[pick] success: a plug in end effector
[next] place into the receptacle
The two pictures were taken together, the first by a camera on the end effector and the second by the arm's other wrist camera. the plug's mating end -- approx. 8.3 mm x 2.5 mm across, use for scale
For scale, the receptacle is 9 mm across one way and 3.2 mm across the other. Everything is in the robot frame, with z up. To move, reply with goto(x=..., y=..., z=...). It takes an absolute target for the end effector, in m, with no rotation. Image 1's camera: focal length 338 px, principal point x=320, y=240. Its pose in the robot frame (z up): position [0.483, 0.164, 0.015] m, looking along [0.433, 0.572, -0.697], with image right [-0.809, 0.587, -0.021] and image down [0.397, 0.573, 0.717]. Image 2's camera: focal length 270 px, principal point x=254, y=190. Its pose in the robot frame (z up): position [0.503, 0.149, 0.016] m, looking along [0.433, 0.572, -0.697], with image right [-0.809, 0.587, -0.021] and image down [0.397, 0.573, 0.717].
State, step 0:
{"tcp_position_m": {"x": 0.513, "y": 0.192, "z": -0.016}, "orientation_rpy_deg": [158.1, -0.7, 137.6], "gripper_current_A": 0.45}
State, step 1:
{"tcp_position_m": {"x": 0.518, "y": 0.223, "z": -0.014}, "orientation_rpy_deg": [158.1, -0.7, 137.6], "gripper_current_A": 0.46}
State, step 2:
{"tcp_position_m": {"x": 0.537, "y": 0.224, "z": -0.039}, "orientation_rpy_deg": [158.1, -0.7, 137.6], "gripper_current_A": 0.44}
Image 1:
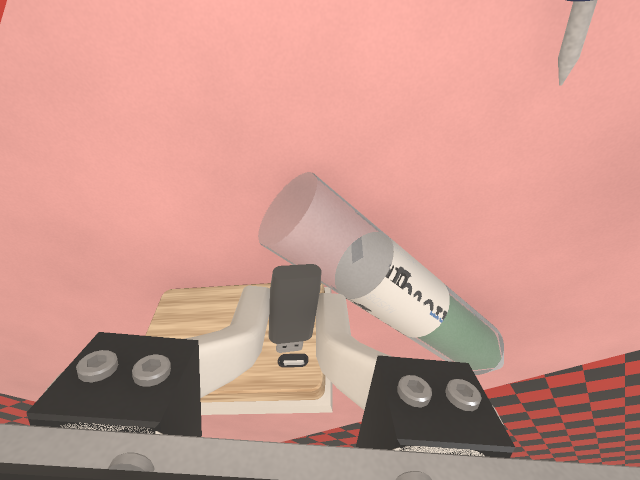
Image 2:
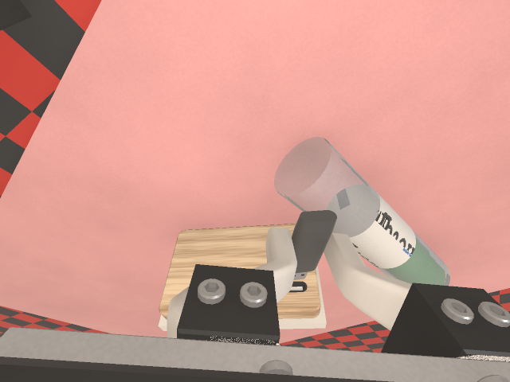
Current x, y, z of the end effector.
{"x": 0.537, "y": 0.224, "z": -0.039}
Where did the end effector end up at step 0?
{"x": 0.513, "y": 0.192, "z": -0.016}
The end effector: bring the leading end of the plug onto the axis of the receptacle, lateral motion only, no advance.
goto(x=0.537, y=0.224, z=-0.039)
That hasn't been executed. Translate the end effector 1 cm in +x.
goto(x=0.547, y=0.224, z=-0.039)
